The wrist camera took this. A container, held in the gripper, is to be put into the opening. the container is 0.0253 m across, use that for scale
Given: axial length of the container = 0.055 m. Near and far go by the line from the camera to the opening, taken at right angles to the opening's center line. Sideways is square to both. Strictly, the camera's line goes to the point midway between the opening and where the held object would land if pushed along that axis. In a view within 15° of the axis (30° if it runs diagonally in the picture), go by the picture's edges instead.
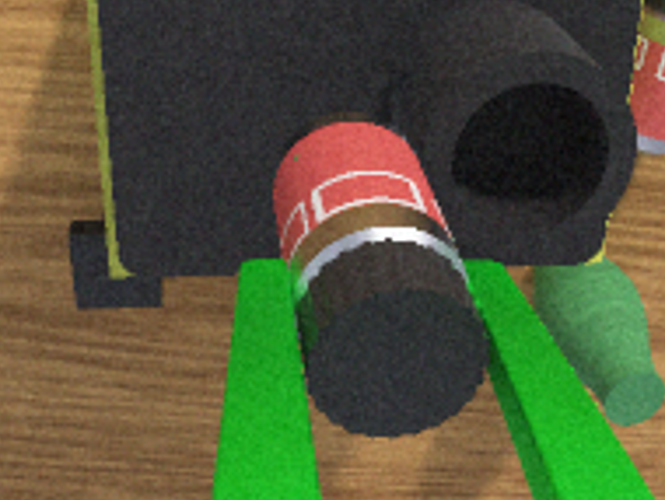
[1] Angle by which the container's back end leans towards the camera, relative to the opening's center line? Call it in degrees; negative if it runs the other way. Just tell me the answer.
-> 0

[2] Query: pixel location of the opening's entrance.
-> (532, 160)

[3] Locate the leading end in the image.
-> (343, 174)

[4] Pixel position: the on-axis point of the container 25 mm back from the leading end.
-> (365, 247)

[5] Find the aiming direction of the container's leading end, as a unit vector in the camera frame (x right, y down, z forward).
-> [0.00, -0.53, 0.85]

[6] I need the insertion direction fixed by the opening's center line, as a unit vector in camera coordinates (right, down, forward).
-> [0.00, -0.53, 0.85]

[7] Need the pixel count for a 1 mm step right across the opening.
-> 5.5

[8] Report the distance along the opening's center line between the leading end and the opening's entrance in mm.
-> 0.2 mm

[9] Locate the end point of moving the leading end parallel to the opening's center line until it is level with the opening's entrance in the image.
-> (343, 173)

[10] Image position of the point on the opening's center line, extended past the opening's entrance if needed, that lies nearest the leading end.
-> (532, 160)
